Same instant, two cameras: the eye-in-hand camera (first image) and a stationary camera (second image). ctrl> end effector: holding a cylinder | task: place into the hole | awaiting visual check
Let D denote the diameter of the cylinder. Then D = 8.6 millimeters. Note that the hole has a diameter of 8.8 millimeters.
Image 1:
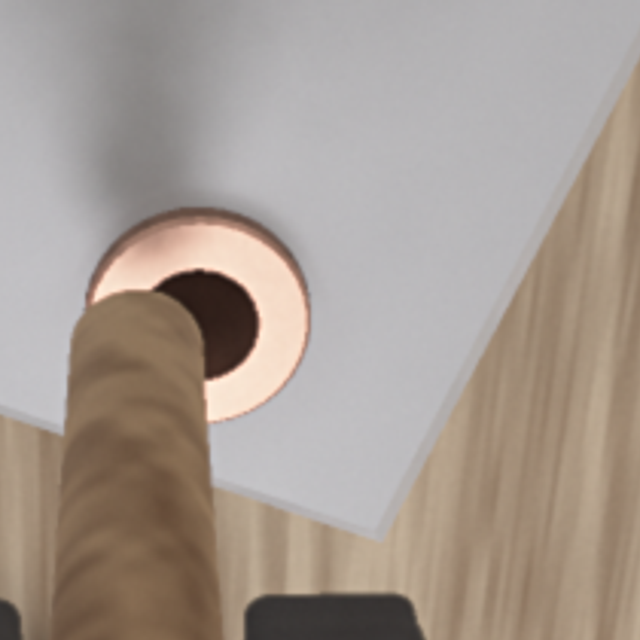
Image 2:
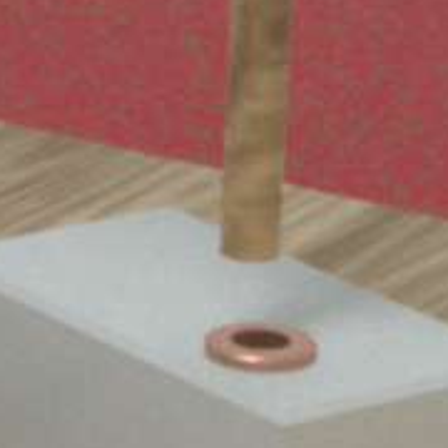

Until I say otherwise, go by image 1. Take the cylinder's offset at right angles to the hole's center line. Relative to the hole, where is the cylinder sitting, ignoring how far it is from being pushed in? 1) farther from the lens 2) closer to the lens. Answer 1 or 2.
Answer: 2
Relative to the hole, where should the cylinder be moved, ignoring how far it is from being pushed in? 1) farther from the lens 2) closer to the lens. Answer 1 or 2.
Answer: 1
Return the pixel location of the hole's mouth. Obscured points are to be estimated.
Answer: [198, 326]
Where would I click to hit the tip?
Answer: [136, 350]
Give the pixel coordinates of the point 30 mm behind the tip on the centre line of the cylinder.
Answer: [136, 607]
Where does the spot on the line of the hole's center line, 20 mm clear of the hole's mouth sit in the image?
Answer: [207, 464]
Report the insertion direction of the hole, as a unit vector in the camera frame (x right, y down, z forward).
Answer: [-0.01, -0.53, 0.85]
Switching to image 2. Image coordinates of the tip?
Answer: [249, 253]
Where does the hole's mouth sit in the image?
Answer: [260, 339]
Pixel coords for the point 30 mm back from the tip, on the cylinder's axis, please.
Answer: [258, 55]
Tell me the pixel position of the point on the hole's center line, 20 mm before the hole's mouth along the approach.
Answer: [267, 208]
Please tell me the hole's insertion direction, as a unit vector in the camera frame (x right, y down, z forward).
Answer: [0.01, 0.96, 0.26]
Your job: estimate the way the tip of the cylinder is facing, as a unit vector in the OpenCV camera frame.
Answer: [0.01, 0.96, 0.26]
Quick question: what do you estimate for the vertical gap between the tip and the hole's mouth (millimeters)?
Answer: 11.3 mm
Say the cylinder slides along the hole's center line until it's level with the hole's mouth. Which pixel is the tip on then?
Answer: [246, 326]
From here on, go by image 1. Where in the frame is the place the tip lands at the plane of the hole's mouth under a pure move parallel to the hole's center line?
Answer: [136, 279]
